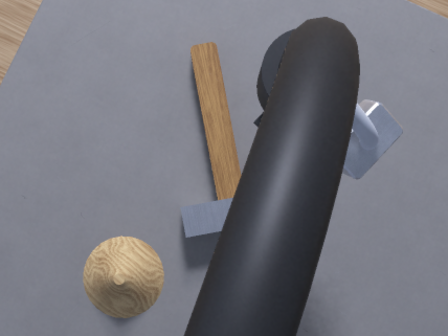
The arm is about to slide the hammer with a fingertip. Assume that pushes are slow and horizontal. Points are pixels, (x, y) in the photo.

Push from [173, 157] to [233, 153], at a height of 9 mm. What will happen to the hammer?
It slides, and turns clockwise by about 30° (seen from above).

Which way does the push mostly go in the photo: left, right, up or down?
right
